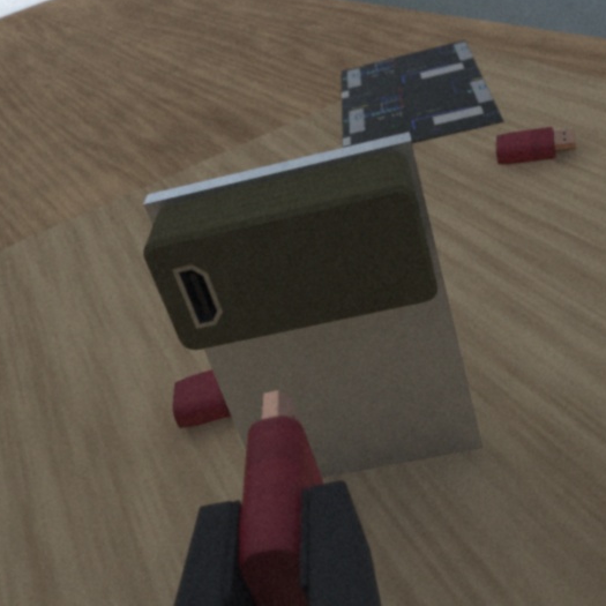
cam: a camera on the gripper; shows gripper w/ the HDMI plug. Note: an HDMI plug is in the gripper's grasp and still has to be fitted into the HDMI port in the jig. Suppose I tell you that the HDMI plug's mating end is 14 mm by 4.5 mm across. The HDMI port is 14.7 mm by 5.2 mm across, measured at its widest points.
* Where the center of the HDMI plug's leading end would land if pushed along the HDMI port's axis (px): [295, 287]
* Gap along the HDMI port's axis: 41.6 mm
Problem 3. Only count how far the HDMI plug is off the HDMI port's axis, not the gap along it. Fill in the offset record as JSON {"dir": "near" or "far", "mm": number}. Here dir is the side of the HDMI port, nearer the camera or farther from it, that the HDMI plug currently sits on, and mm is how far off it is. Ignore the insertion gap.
{"dir": "near", "mm": 6.1}
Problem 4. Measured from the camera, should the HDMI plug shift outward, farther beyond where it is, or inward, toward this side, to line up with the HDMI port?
Outward
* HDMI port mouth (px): [199, 296]
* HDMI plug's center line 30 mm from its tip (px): [283, 565]
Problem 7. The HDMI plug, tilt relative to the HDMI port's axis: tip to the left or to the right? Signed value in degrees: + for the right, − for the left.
-1.6
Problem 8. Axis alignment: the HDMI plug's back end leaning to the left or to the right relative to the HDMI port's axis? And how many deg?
Right, 1.6 degrees
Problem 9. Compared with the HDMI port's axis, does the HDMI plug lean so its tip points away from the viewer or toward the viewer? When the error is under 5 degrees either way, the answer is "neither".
neither
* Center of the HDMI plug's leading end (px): [287, 418]
